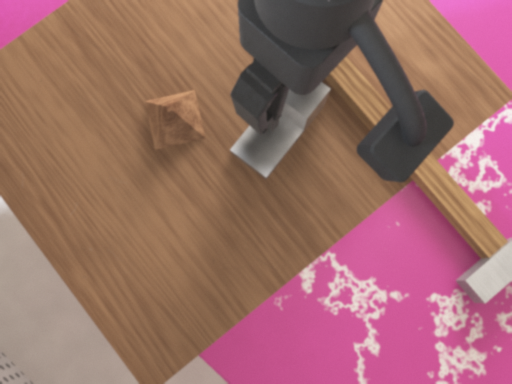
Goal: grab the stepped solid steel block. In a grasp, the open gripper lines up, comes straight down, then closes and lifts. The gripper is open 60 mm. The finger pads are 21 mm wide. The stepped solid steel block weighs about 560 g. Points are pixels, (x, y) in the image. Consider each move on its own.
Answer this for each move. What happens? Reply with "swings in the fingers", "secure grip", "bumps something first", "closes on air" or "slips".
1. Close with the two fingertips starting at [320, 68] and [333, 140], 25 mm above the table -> slips
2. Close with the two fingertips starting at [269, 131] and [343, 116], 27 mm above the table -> slips
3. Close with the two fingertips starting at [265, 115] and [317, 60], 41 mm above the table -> secure grip
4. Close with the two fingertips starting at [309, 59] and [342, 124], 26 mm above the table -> slips
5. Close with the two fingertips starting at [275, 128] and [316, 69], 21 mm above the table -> secure grip
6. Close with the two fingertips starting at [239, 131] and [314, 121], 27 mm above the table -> bumps something first
